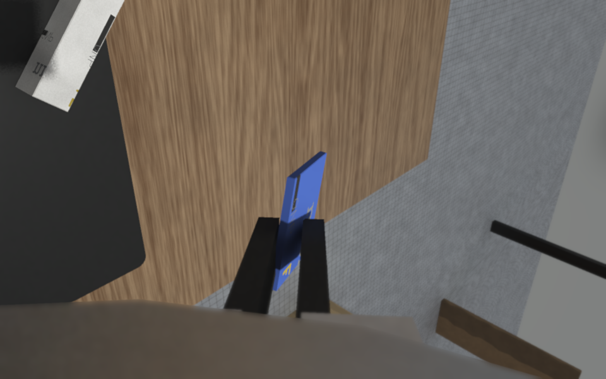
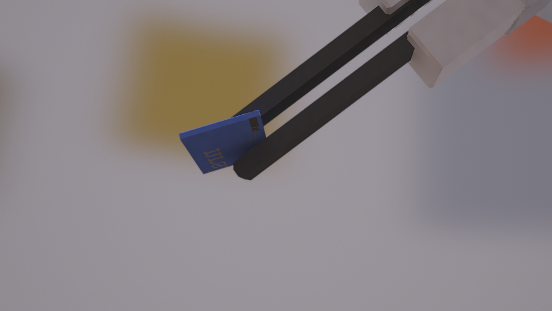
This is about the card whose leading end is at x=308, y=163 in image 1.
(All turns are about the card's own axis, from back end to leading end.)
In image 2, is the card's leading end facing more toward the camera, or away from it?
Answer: toward

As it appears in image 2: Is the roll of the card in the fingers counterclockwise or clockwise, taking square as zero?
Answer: clockwise
